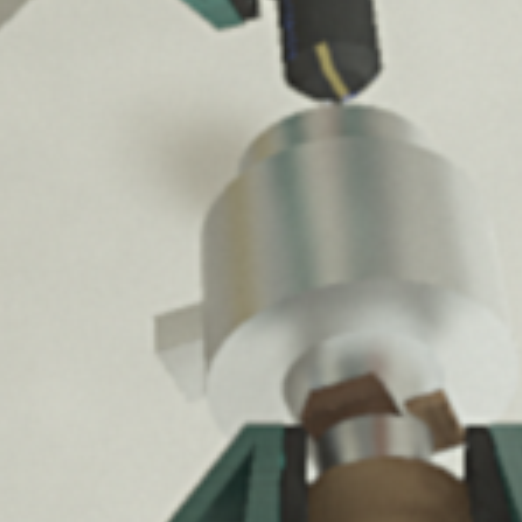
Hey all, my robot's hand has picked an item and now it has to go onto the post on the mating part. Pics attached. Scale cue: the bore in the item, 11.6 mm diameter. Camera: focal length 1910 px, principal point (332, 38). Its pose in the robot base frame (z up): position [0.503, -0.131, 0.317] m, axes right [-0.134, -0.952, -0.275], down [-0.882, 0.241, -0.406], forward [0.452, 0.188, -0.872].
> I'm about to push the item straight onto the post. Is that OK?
No. Swing the item's rear end 15° farther from the camera, pivoting on its leading end. Shift the item 0.8 mm right and 2.1 mm farther from the camera. Then guide it straight on.
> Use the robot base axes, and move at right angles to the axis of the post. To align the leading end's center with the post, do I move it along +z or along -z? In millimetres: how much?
-z, 2.2 mm
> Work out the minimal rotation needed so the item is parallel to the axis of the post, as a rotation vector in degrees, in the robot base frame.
[0, -14, -4]
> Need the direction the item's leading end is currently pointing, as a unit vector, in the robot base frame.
[0.93, 0.07, -0.36]
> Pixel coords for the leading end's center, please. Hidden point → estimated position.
(337, 175)
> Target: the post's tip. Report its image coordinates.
(334, 86)
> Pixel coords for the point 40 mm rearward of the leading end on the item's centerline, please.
(379, 510)
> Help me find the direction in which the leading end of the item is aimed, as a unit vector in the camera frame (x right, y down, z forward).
[-0.09, -0.66, 0.75]
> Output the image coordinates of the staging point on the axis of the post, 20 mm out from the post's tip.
(354, 255)
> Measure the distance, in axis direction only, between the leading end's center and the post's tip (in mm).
11.9 mm
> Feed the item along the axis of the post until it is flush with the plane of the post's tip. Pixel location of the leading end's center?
(325, 76)
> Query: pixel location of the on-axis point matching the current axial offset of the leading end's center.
(346, 185)
